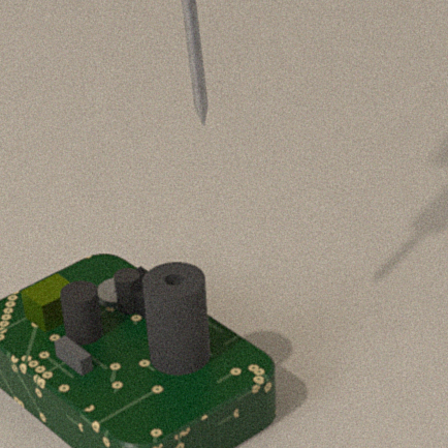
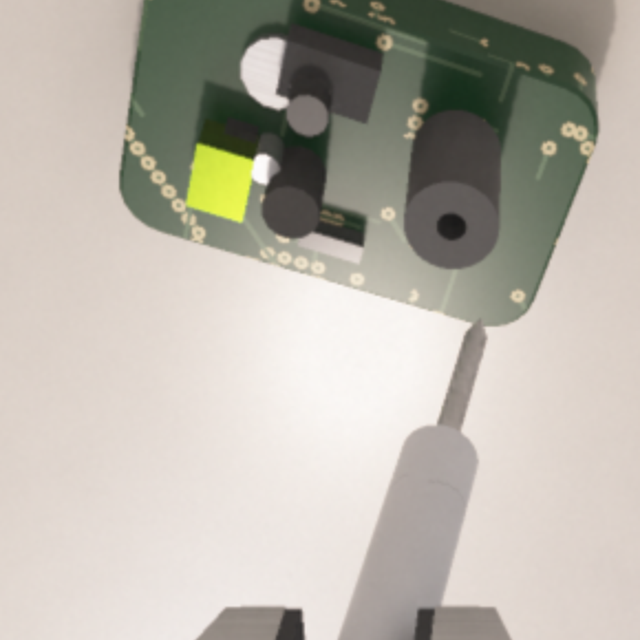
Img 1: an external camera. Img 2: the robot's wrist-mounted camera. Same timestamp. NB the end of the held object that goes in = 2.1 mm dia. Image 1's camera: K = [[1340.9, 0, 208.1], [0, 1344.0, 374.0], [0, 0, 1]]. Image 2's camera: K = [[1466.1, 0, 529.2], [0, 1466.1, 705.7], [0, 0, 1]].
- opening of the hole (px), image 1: [174, 279]
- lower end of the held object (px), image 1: [203, 126]
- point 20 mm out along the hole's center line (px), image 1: [165, 172]
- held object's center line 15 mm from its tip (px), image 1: [192, 28]
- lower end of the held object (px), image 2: [480, 320]
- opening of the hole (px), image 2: [451, 226]
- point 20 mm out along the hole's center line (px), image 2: [444, 334]
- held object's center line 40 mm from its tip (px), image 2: [399, 591]
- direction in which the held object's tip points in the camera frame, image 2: [0.12, -0.68, 0.72]
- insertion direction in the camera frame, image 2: [0.00, -0.74, 0.67]
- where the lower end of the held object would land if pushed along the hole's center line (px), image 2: [486, 177]
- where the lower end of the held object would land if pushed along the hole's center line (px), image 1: [211, 268]
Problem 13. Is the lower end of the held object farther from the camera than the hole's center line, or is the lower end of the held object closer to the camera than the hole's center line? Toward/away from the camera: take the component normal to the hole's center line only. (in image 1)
farther
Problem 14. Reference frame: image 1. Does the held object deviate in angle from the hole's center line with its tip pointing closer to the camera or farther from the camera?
closer
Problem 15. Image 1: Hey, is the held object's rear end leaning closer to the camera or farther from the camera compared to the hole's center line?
farther
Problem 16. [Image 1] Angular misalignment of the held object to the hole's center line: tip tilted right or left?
right
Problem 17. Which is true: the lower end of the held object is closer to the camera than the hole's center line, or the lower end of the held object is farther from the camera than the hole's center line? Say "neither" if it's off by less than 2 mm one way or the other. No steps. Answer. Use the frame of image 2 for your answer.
closer
